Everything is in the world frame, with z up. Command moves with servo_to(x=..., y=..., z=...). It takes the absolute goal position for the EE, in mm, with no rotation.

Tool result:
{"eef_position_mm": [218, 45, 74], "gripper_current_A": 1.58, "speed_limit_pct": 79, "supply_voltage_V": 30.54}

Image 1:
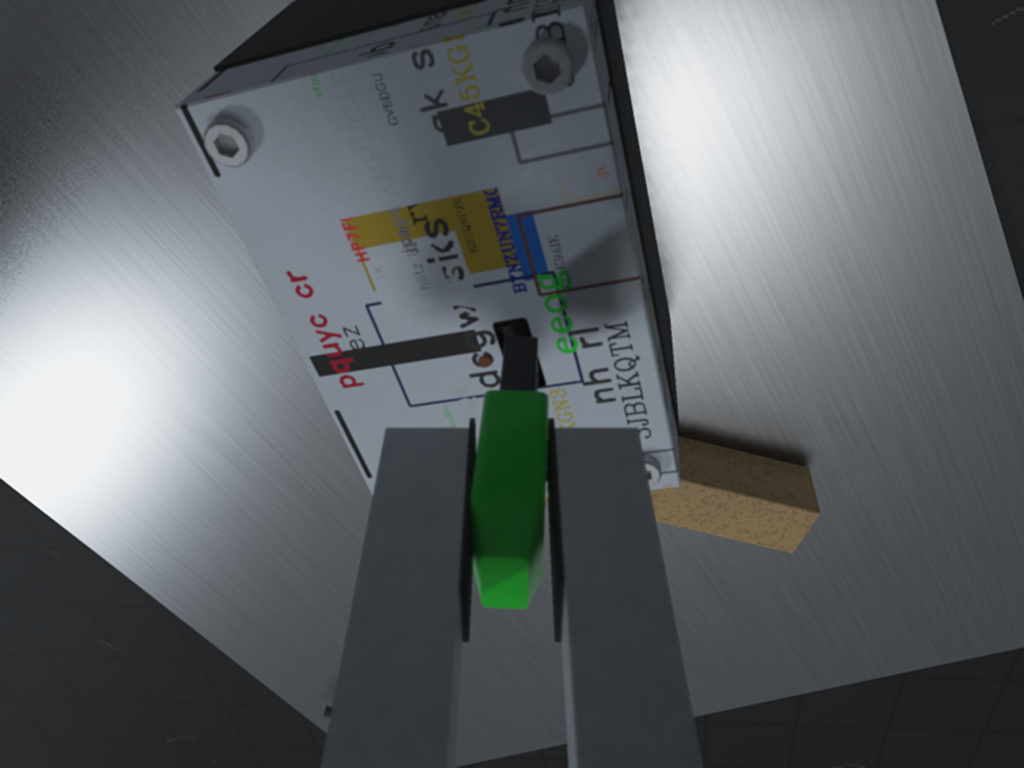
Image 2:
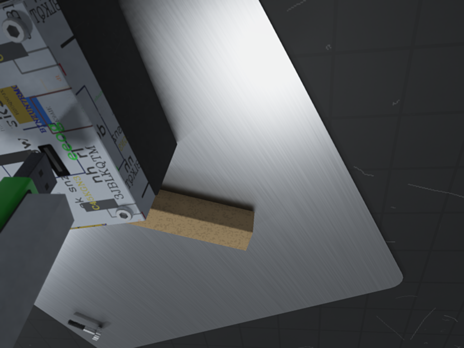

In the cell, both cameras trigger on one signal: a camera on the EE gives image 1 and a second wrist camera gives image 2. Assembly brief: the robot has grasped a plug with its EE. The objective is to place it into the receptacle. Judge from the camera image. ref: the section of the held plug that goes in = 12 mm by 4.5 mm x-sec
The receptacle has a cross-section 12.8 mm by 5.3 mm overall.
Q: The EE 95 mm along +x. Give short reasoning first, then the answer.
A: Now at [218, 45, 74]
Move by [95, 0, 0]
x: 218 + 95 = 313
y: 45 + 0 = 45
z: 74 + 0 = 74
Answer: servo_to(x=313, y=45, z=74)
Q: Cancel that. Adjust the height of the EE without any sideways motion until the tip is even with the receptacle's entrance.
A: servo_to(x=218, y=45, z=68)
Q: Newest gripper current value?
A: 1.58 A
